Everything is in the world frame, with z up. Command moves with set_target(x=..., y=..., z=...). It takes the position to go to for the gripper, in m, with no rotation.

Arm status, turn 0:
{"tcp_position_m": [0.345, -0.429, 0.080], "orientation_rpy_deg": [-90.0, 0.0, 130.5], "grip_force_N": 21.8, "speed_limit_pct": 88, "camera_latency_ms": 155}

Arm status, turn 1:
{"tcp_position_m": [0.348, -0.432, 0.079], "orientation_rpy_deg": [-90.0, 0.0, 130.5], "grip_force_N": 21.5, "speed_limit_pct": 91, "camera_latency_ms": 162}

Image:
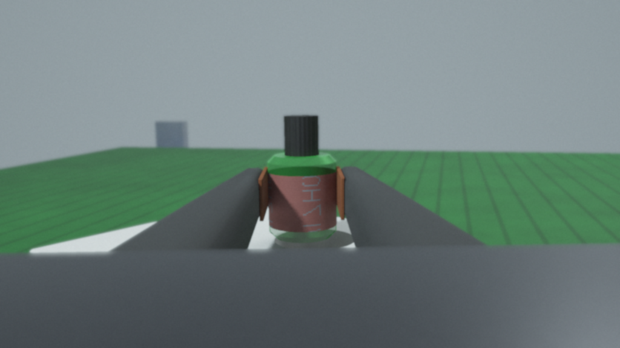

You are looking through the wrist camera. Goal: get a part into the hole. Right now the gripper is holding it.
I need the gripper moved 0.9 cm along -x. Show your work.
Now at [0.348, -0.432, 0.079]
Move by [-0.009, 0.000, 0.000]
x: 0.348 - 0.009 = 0.339
y: -0.432 + 0.000 = -0.432
z: 0.079 + 0.000 = 0.079
Final answer: set_target(x=0.339, y=-0.432, z=0.079)
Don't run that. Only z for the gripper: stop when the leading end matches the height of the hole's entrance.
set_target(x=0.348, y=-0.432, z=0.077)
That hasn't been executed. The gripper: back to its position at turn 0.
set_target(x=0.345, y=-0.429, z=0.080)
